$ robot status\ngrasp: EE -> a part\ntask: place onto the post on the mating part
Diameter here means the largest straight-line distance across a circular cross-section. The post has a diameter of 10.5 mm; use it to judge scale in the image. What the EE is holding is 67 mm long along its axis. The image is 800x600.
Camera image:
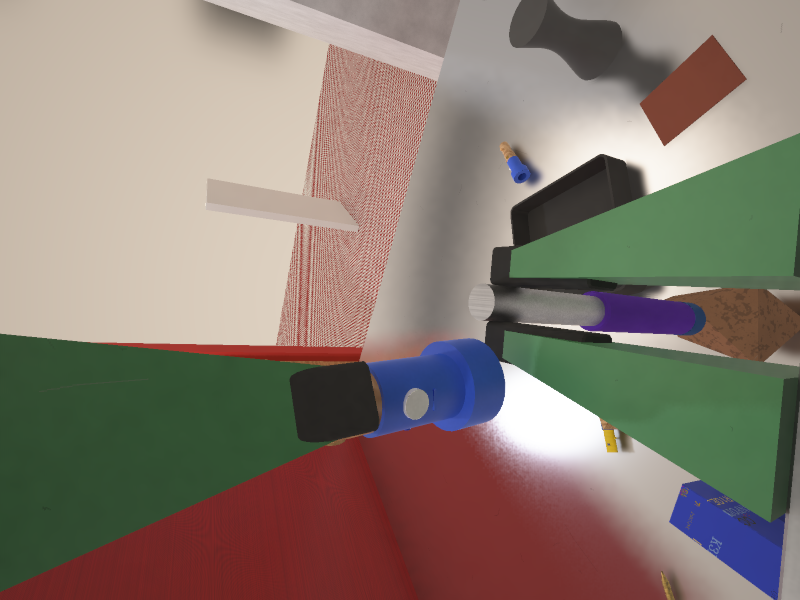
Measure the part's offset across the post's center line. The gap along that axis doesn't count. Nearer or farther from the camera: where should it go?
farther
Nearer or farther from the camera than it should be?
nearer
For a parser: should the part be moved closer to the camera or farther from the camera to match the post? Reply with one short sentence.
It should be moved farther from the camera.
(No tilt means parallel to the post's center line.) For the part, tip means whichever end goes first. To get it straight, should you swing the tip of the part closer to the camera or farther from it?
closer
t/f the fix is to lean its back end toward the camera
false
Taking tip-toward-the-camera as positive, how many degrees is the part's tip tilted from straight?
-2.8 degrees
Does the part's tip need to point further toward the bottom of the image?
Yes
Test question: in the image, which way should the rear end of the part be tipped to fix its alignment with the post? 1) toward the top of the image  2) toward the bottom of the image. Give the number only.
1
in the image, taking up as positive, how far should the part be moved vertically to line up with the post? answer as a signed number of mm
+20.8 mm
